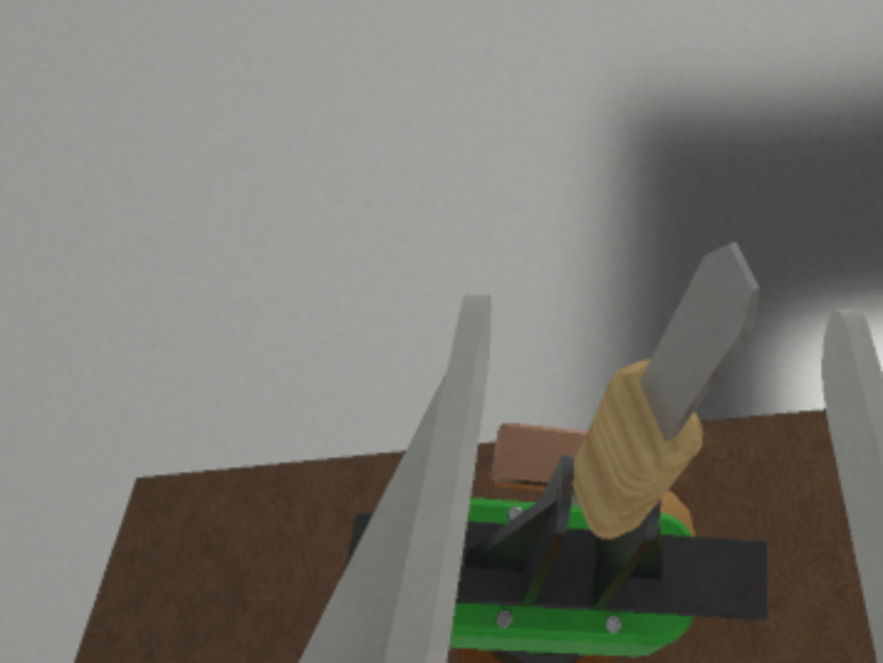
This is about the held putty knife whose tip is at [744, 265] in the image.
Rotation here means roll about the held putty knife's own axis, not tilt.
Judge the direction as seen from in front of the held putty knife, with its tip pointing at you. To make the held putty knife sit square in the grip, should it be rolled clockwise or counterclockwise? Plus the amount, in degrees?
clockwise, 26°
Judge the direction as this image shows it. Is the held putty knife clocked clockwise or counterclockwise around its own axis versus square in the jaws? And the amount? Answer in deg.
counterclockwise, 26°
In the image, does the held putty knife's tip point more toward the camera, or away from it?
toward
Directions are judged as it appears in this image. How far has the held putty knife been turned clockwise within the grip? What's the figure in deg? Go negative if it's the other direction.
-26
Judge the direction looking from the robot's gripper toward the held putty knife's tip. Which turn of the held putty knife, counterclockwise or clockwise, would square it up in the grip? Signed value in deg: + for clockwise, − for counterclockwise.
-26
